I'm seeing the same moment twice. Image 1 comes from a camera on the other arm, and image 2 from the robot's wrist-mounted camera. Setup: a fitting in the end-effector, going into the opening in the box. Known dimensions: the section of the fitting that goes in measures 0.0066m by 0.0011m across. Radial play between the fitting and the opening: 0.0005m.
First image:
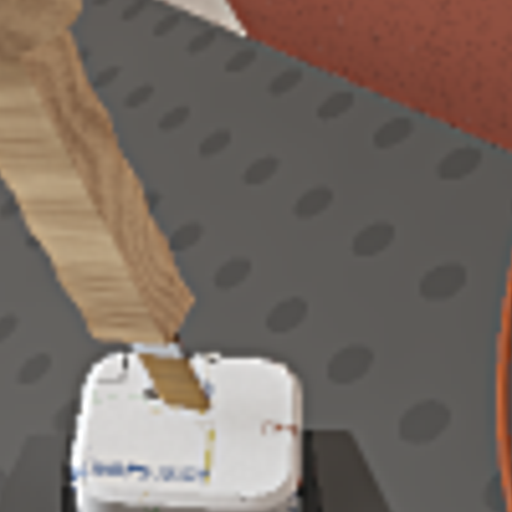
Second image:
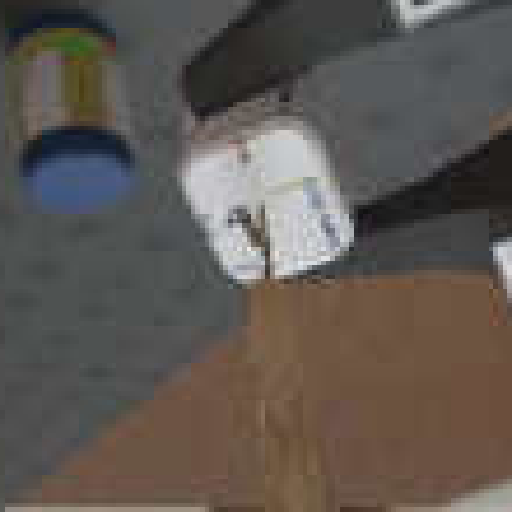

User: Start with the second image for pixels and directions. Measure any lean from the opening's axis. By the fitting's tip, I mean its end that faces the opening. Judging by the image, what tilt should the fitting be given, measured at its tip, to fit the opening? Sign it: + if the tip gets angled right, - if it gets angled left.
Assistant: 7°
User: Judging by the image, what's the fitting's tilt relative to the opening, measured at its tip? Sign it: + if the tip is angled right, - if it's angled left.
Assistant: -7°
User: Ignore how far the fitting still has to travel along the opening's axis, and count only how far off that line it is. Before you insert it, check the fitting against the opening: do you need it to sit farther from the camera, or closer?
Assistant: Farther
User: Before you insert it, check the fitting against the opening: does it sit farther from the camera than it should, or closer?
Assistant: Closer
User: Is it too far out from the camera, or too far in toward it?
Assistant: Too far in toward the camera, 3 mm.
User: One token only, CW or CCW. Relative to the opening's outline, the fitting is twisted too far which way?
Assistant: CW
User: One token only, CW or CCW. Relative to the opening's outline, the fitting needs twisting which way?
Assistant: CCW
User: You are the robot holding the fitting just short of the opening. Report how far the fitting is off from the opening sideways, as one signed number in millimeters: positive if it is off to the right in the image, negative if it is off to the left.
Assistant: +2 mm
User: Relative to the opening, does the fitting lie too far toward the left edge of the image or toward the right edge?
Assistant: It lies too far toward the right edge.
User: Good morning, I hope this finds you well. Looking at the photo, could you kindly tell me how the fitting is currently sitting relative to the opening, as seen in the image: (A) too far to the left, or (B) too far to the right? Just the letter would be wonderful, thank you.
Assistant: B
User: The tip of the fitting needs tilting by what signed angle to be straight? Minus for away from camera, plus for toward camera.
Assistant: -18°
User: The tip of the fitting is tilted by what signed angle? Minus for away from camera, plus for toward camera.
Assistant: +18°
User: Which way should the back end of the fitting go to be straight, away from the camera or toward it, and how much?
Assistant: Toward the camera, 18 degrees.
